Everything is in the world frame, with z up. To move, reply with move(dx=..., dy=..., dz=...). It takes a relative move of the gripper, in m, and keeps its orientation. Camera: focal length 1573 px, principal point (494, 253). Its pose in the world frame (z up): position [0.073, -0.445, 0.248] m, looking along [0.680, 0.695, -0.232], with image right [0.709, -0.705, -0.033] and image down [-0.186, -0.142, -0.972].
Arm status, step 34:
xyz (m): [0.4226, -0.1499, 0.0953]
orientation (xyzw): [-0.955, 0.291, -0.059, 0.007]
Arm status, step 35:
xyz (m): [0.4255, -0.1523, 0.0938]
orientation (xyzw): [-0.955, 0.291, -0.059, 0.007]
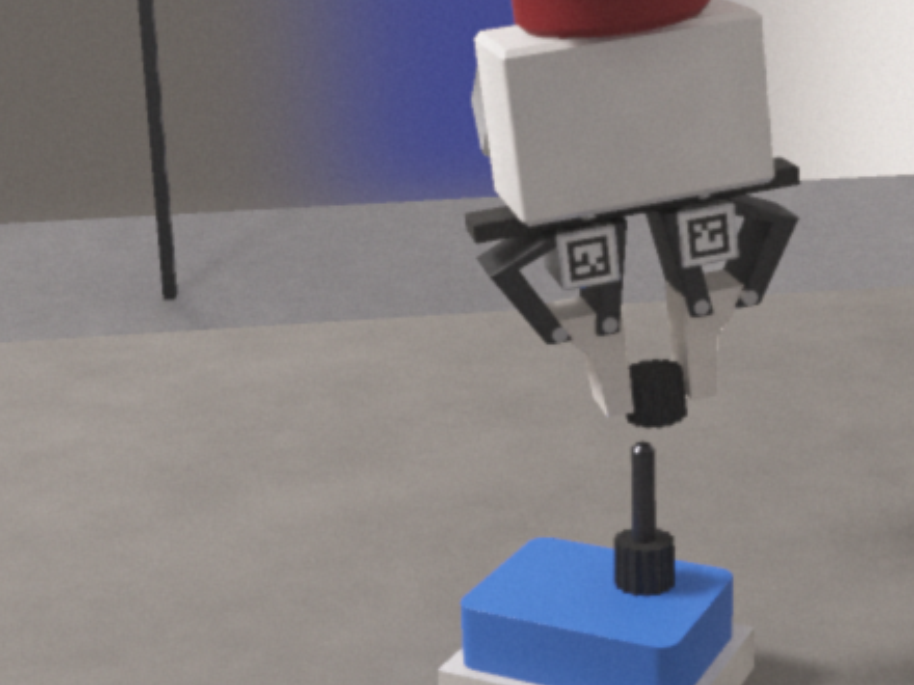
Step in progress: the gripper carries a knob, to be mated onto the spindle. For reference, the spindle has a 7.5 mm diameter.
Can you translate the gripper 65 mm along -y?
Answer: move(dx=0.0000, dy=-0.0650, dz=0.0000)
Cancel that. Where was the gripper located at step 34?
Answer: [0.4226, -0.1499, 0.0953]
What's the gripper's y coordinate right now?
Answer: -0.1523 m
